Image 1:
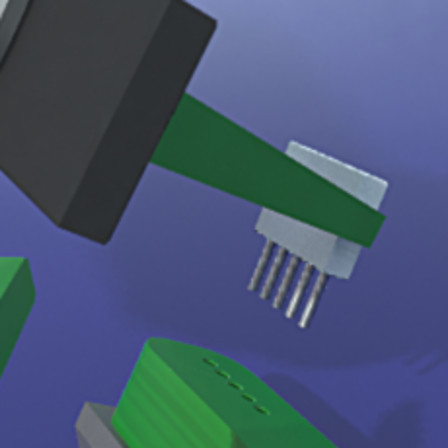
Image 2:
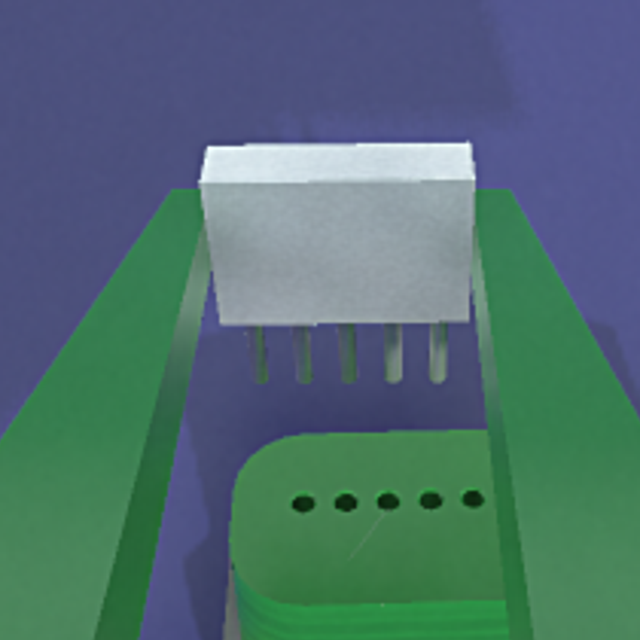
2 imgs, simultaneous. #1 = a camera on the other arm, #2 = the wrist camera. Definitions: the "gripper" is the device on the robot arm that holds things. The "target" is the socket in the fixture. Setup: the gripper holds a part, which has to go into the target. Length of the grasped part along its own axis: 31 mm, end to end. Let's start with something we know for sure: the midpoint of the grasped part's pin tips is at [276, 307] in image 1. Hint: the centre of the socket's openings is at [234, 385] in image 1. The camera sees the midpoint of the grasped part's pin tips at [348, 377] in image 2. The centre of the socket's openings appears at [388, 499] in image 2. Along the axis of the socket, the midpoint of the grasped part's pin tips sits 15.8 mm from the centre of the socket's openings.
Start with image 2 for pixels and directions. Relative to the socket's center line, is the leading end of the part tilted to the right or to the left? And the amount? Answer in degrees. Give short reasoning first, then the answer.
Leading end at [348, 377]
30 mm back along its center line: [338, 166]
If it were straight, that would be at [344, 160]
The difference has a component of 6.4 px to the left
At about 10.16 px/mm, that's 6.4 / 10.16 = 0.6 mm
Its back end leans asin(0.6 / 30) = 1° that way, so its leading end points to the right
Final answer: right, 1°
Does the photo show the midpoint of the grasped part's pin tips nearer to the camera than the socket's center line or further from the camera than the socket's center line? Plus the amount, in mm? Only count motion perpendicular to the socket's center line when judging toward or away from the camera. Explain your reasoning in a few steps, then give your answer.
Image 2: leading end at [348, 377], socket at [388, 499]
Image 1: leading end at [276, 307], socket at [234, 385]
Let g be the gap along the axis, d the offset away from image 2's camera, and s the offset to the right in image 2
s ≈ -4.6 mm
In image 2 it looks 13.6 mm out along the axis: 0.63 g + 0.78 d + 0.02 s = 13.6
In image 1 it looks 17.0 mm out along the axis: 0.97 g + 0.15 d - 0.21 s = 17.0
Solving: g = 15.8 mm, d = 4.8 mm
Final answer: further, 4.8 mm
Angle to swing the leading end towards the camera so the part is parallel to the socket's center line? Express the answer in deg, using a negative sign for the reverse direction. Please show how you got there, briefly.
Leading end at [348, 377]
30 mm back along its center line: [338, 166]
If it were straight, that would be at [344, 160]
The difference has a component of 6.1 px nearer to the camera
At about 5.71 px/mm, that's 6.1 / 5.71 = 1.1 mm
Its back end leans asin(1.1 / 30) = 2° that way, so its leading end points further from the camera
Final answer: 2
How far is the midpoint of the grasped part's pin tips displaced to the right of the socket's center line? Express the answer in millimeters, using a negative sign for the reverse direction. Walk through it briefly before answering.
Leading end at [348, 377], socket at [388, 499]
Gap along the axis ≈ 15.8 mm
Pushed straight in, it lands at [350, 468]
Its miss has a component of 37.7 px to the left
Scale that way ≈ 8.23 px/mm
Offset = 37.7 / 8.23 = 4.6 mm
Final answer: -4.6
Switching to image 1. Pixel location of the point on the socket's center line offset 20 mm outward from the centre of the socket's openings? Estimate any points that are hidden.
[278, 290]
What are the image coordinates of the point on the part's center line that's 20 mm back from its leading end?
[315, 212]
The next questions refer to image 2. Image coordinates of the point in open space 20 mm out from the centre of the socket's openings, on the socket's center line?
[389, 380]
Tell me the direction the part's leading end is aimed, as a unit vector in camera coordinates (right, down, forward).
[0.02, 0.78, 0.62]
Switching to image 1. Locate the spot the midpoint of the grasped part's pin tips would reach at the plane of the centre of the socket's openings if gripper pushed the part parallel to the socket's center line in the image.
[243, 379]
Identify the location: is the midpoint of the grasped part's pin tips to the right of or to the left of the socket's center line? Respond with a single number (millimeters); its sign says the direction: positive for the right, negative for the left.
1.1
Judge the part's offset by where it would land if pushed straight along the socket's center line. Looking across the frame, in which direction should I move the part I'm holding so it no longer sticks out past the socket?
To the left.
